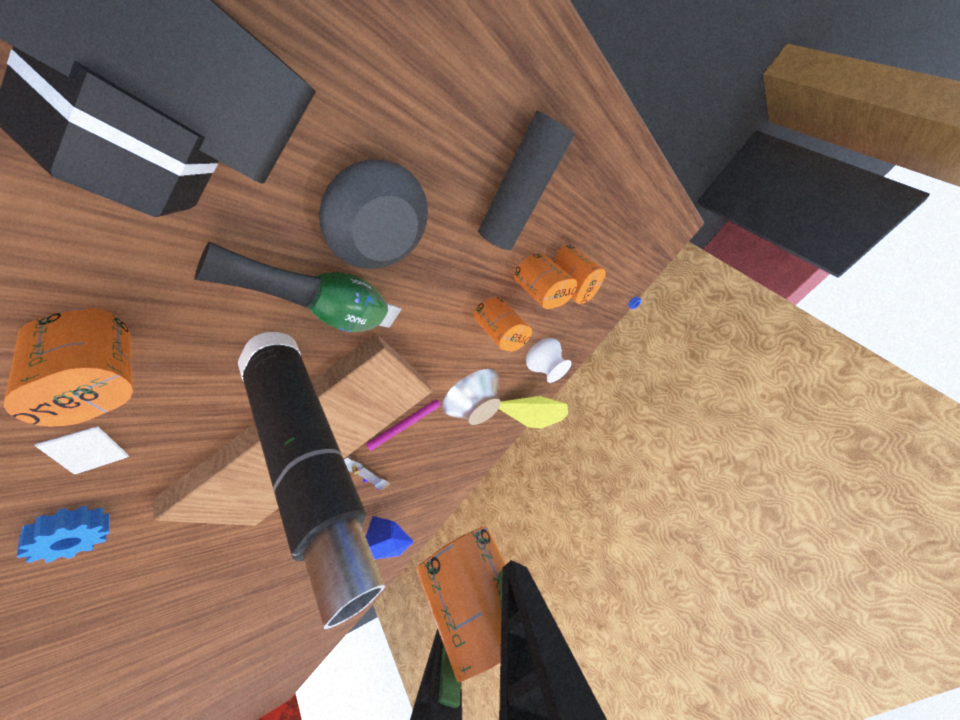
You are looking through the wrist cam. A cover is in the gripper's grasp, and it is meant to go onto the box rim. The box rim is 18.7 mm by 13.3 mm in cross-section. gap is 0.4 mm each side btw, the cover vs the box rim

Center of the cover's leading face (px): (452, 546)
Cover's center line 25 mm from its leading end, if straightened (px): (503, 644)
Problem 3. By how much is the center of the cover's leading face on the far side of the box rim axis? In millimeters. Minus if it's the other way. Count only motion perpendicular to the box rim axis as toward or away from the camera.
-8
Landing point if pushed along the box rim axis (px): (448, 538)
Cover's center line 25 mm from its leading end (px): (495, 649)
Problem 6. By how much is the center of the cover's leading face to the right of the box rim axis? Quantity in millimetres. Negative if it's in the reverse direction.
+28
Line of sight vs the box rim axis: 79°
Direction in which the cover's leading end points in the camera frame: [-0.46, -0.75, 0.47]
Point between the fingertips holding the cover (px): (480, 597)
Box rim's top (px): (355, 606)
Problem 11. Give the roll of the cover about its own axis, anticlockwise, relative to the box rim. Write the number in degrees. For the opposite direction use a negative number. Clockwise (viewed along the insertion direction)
+2
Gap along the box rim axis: 2 mm
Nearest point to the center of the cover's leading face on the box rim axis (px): (358, 616)
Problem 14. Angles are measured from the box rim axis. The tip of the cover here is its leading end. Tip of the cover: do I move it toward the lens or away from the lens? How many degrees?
Away from the lens, 5°
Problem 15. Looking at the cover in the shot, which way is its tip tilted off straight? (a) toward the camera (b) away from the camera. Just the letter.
a
